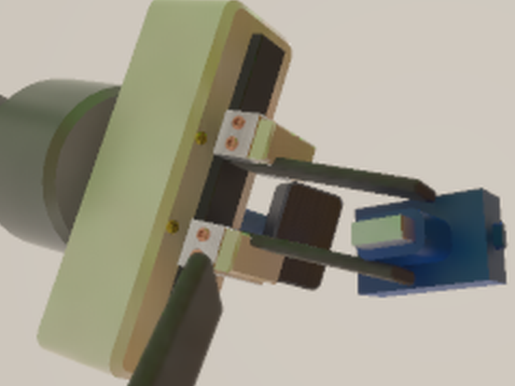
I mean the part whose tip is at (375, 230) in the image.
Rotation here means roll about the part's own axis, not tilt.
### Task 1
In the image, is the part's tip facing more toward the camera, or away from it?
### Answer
toward
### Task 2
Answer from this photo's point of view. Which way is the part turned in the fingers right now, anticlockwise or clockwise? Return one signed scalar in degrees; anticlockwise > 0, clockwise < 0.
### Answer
18
